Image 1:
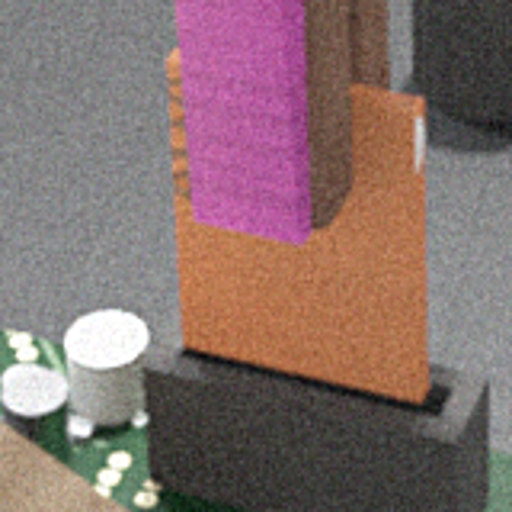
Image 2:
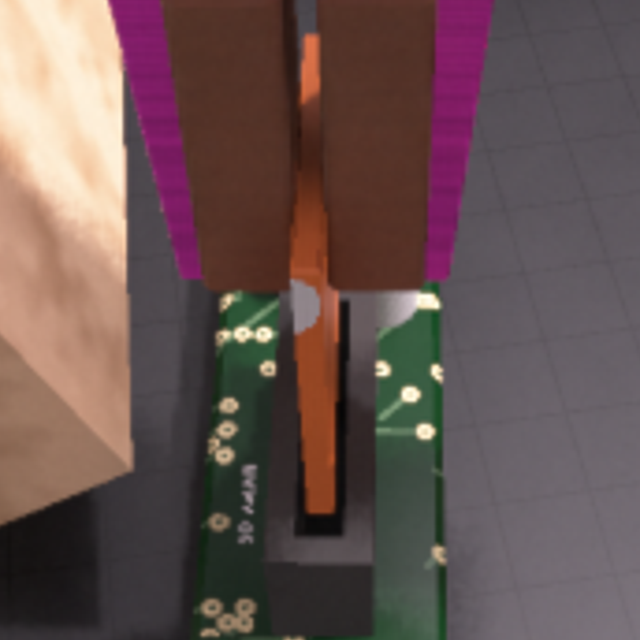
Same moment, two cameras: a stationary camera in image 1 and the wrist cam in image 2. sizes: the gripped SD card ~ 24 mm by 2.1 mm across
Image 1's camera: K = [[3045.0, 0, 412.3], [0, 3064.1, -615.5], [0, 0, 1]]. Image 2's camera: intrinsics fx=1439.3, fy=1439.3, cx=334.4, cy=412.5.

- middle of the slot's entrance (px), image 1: (314,371)
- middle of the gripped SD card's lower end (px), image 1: (304,367)
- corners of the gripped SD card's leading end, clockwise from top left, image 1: (191,332), (428,389), (420,404), (182,346)
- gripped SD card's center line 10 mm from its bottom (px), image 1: (301,279)
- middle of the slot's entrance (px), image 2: (323,411)
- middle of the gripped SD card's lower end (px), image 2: (324,400)
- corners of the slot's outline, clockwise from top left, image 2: (305,299), (350,299), (344,537), (294,536)
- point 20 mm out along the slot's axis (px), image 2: (315,266)
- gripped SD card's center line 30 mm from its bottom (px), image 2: (312,164)
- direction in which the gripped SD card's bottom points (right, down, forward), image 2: [0.02, 0.57, 0.82]
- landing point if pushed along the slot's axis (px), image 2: (324,401)
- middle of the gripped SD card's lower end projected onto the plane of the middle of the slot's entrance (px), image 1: (304,369)

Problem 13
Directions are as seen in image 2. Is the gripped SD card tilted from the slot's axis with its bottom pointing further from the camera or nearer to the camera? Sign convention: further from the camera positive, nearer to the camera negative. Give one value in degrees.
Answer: 0

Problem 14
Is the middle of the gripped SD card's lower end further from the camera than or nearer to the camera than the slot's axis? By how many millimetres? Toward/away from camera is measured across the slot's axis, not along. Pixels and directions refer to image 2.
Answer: further, 1.1 mm
